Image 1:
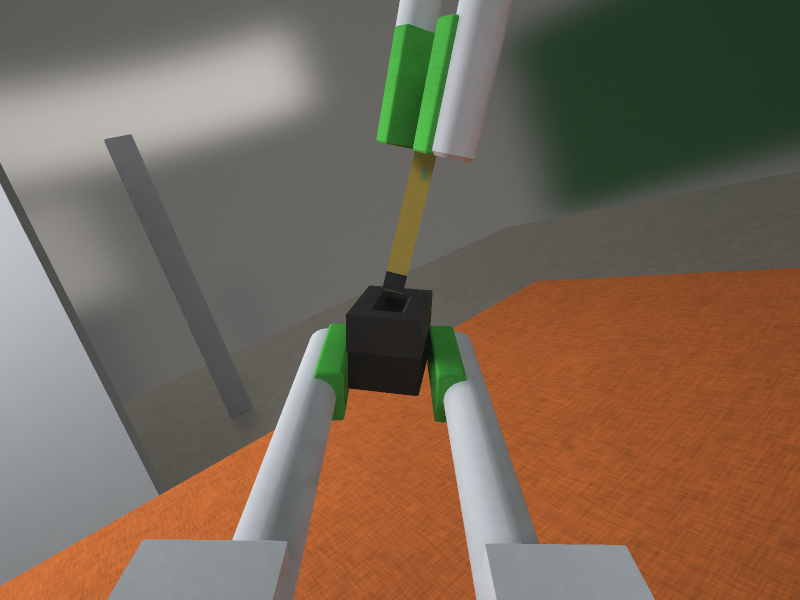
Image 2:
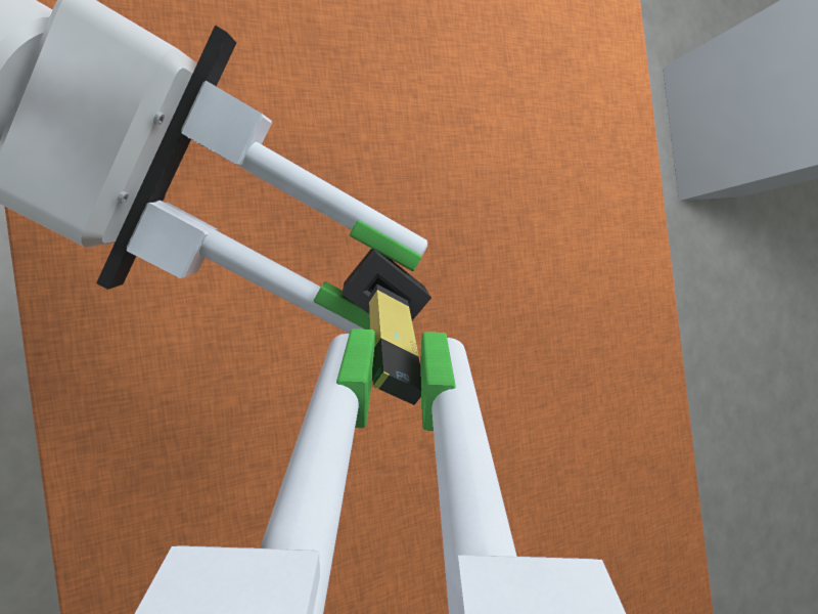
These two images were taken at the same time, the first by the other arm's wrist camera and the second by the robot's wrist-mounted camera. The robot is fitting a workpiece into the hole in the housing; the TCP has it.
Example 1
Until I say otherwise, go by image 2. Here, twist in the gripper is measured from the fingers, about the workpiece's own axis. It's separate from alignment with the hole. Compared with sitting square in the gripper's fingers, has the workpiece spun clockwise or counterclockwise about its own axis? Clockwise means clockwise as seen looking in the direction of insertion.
Clockwise
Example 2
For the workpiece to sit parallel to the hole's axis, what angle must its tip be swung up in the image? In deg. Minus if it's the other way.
-13
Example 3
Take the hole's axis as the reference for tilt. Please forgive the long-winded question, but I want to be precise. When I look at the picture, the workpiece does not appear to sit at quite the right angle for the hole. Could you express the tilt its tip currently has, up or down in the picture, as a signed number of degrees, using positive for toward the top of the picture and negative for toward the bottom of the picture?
+13°
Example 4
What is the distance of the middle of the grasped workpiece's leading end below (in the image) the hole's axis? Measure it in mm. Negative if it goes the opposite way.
-0.1
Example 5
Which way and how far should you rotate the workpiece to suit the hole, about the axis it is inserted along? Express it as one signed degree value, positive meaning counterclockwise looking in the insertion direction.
-8°
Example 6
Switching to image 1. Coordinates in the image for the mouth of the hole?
(393,301)
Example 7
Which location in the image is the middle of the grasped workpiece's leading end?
(393,286)
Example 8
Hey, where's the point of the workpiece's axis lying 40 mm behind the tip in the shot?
(424,156)
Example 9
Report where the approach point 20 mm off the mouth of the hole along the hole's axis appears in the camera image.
(395,238)
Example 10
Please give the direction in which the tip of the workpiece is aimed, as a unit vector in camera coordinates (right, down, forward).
[-0.23, 0.95, 0.19]
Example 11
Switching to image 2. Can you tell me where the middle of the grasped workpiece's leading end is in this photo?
(388,298)
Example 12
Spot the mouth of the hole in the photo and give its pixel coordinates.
(387,295)
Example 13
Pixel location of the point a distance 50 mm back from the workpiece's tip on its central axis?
(397,369)
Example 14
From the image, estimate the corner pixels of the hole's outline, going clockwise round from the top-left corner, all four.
(378,277), (407,300), (396,313), (367,291)
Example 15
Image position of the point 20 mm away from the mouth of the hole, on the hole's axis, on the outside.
(390,308)
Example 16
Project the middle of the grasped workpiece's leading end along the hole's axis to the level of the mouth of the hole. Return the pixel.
(387,295)
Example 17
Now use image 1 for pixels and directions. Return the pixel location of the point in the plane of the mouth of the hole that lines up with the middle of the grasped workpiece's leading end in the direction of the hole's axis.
(392,301)
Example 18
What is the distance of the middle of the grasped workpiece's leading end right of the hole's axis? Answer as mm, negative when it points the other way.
-0.2
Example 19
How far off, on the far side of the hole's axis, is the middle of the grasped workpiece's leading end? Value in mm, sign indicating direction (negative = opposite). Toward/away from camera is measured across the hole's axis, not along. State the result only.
0.0
